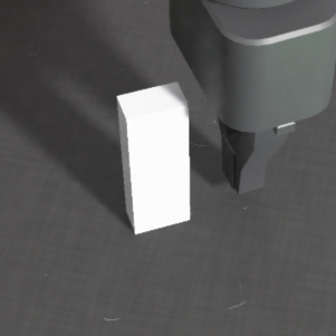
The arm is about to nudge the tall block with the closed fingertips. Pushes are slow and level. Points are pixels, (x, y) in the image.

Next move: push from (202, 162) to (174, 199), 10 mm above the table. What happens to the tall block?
It slides, and turns clockwise by about 30° (seen from above).
